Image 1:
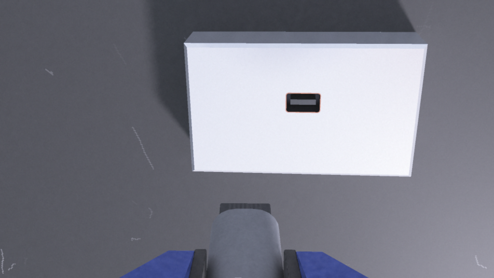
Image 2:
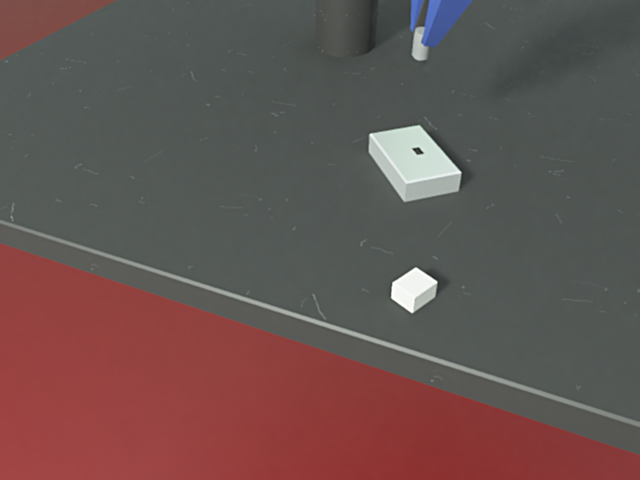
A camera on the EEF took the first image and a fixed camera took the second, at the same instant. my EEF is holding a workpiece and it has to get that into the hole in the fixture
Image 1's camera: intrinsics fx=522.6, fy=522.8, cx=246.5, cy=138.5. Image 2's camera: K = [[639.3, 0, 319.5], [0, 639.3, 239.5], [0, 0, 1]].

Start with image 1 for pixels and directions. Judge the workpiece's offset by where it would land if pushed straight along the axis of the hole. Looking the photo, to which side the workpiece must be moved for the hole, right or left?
Right
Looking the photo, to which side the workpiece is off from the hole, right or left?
Left
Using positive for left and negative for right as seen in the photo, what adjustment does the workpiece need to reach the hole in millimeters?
-15 mm
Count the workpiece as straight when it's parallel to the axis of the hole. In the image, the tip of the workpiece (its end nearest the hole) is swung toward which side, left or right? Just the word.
left
